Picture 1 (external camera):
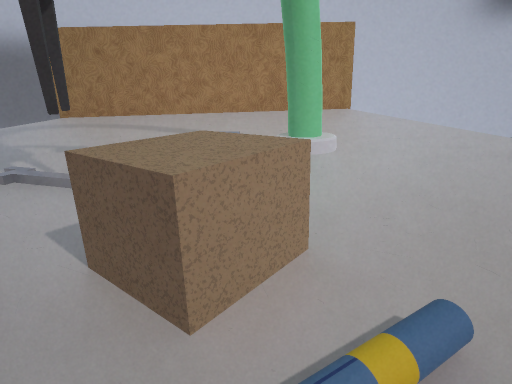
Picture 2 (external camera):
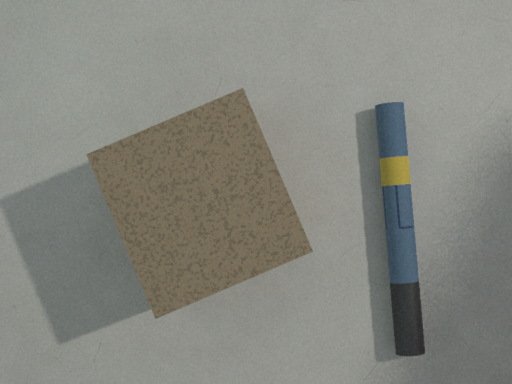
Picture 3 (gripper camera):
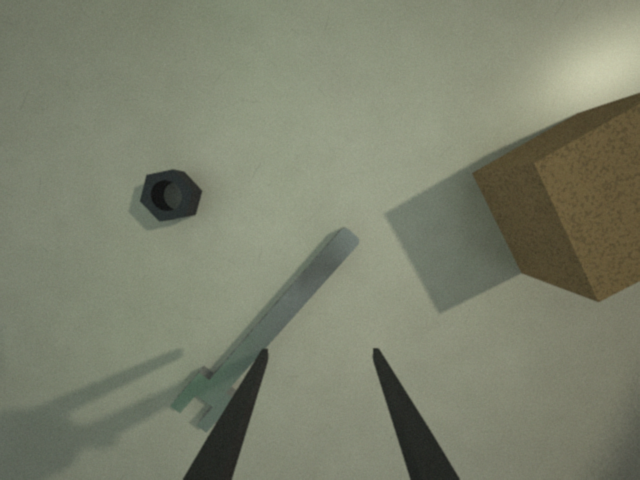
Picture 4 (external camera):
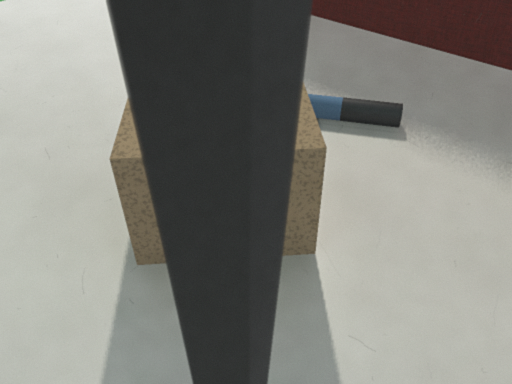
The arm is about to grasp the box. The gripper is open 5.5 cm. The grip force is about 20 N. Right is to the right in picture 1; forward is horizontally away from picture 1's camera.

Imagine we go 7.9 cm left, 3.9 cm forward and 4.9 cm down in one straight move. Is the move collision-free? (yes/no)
yes
